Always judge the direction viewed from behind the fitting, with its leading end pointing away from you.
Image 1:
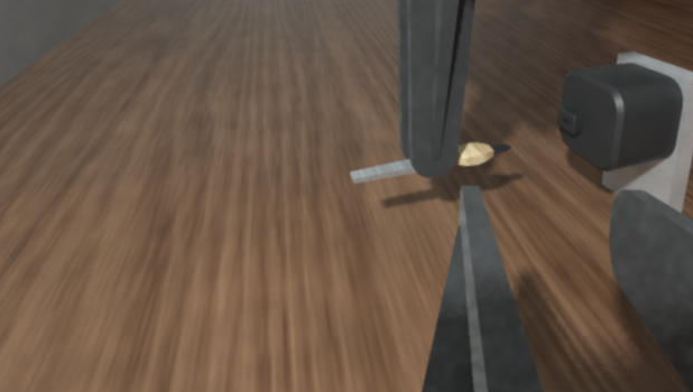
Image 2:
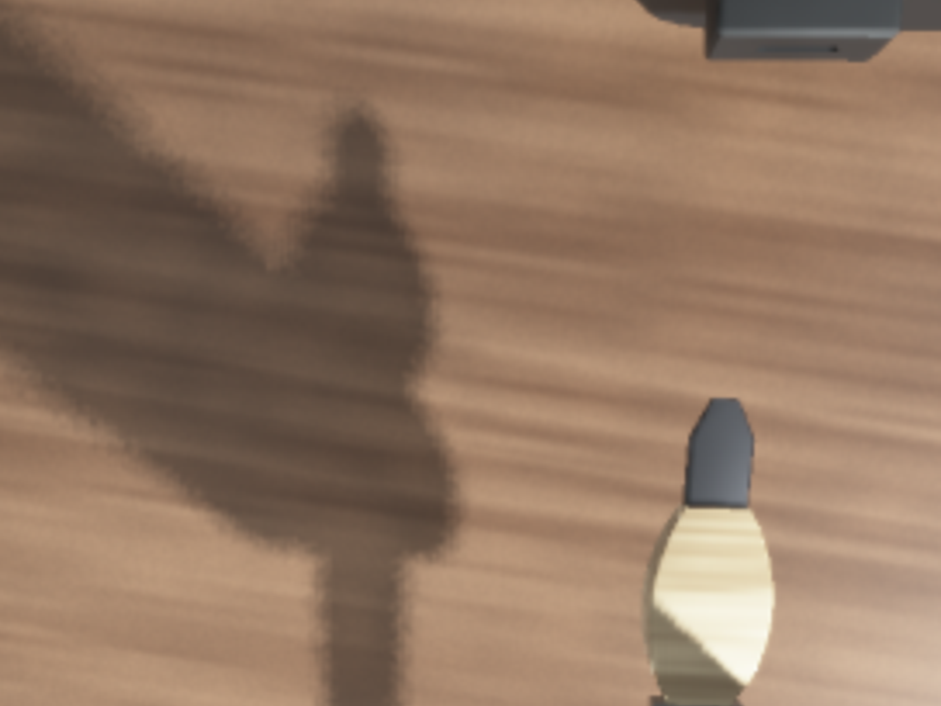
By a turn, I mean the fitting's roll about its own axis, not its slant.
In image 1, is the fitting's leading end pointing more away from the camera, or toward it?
Away

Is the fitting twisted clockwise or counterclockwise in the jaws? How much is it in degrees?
0 degrees
